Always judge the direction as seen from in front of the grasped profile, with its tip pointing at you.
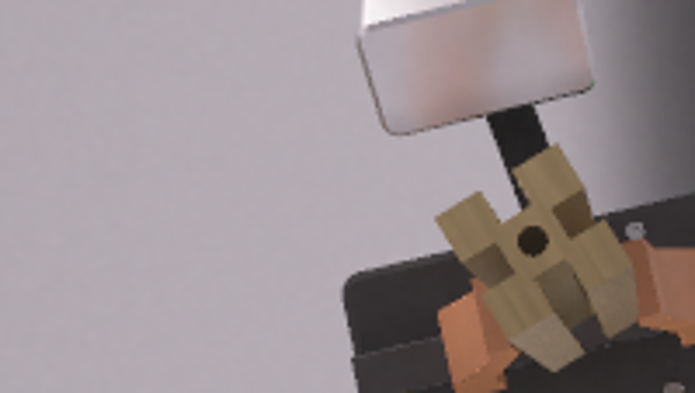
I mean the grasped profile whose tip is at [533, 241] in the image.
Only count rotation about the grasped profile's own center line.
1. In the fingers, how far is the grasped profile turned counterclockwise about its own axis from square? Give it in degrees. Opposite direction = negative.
18
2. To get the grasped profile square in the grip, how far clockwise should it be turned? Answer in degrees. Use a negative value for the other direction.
18
